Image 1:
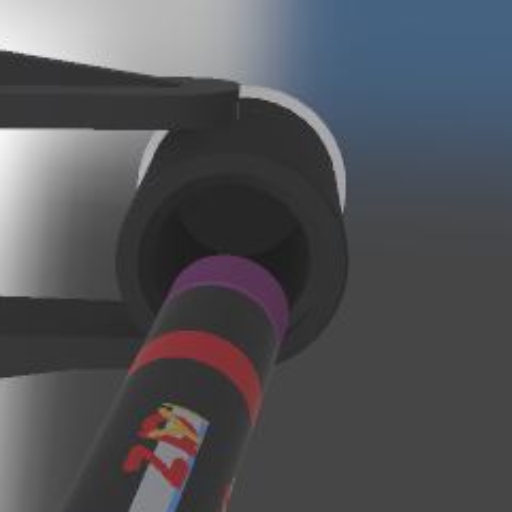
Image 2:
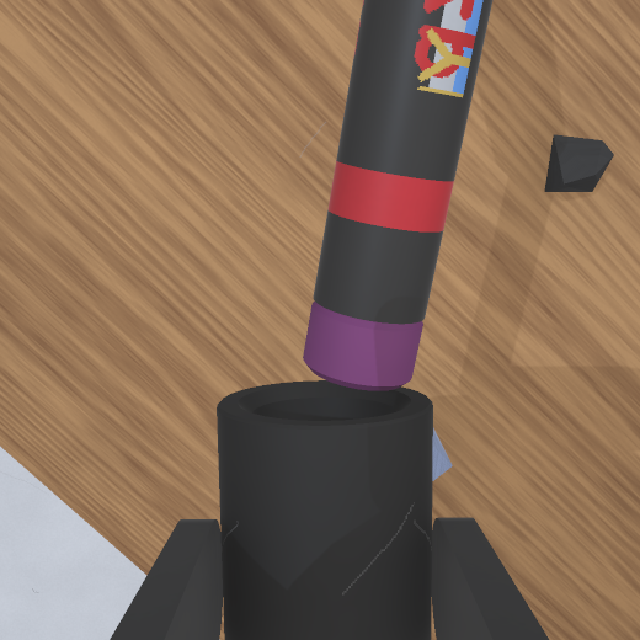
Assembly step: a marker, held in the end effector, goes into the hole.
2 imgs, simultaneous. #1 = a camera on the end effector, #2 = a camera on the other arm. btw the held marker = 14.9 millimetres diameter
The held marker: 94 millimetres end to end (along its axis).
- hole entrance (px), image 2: (324,400)
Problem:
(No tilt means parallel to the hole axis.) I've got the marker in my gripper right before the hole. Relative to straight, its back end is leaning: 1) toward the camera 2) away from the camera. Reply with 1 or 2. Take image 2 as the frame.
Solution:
1
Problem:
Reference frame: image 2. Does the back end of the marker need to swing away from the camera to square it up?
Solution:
Yes
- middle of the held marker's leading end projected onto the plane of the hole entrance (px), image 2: (356,399)
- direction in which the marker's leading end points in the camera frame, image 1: [0.30, -0.47, 0.83]
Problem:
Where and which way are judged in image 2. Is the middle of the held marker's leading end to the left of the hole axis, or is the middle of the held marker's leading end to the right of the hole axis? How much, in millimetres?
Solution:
right, 4.3 mm
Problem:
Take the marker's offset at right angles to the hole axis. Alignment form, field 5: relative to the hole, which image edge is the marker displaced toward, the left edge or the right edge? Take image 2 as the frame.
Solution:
Right edge
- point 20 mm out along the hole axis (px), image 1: (223,310)
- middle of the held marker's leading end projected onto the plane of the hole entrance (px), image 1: (230,298)
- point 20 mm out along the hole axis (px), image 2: (322,252)
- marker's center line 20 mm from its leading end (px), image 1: (196,384)
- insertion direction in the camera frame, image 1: [0.17, -0.32, 0.93]
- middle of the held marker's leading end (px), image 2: (356,373)
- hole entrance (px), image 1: (230,264)
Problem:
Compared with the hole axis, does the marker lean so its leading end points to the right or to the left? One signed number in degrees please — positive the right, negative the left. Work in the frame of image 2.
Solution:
-10
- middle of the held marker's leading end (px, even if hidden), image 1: (229,306)
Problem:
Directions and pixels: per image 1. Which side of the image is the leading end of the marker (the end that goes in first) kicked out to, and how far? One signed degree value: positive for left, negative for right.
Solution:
-7°
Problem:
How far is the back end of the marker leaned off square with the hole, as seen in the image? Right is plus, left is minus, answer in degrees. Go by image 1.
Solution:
-7°
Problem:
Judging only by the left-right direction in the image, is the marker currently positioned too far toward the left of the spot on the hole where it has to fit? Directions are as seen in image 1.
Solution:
No
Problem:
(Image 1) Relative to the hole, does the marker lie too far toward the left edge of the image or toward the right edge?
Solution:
It lies too far toward the right edge.
